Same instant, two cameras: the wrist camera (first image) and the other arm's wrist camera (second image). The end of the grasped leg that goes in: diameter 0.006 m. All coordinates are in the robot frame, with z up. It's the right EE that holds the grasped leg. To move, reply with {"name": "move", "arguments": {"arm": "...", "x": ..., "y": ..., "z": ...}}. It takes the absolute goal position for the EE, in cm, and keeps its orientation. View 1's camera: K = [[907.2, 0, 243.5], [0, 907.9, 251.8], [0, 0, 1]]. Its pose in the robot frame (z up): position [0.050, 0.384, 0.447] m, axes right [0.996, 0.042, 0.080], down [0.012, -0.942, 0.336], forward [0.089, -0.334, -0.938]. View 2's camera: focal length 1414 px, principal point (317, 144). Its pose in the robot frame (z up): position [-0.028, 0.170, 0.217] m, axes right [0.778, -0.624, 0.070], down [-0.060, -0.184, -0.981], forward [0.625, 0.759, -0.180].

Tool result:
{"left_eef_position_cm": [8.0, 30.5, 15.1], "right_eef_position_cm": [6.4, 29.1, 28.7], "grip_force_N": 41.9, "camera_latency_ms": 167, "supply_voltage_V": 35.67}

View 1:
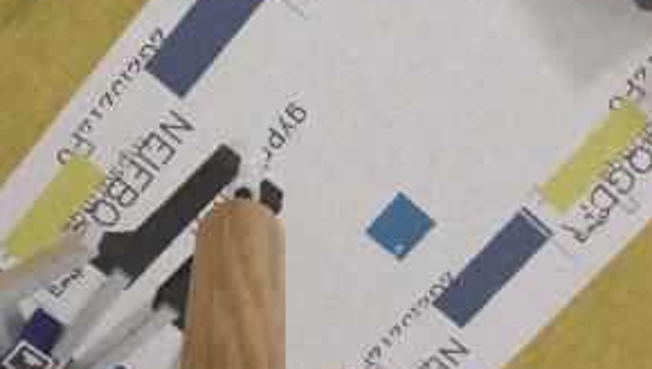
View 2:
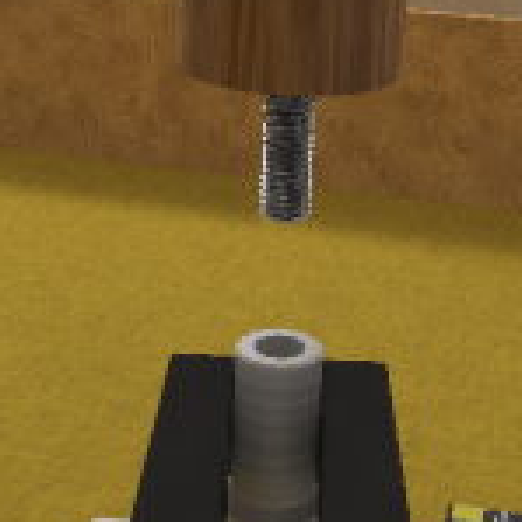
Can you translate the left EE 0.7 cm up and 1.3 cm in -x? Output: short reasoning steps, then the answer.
Now at [8.0, 30.5, 15.1]
Move by [-1.3, 0.0, 0.7]
x: 8.0 - 1.3 = 6.7
y: 30.5 + 0.0 = 30.5
z: 15.1 + 0.7 = 15.8
So: {"name": "move", "arguments": {"arm": "left", "x": 6.7, "y": 30.5, "z": 15.8}}
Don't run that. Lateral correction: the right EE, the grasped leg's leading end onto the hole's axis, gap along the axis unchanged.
{"name": "move", "arguments": {"arm": "right", "x": 6.4, "y": 29.1, "z": 28.7}}
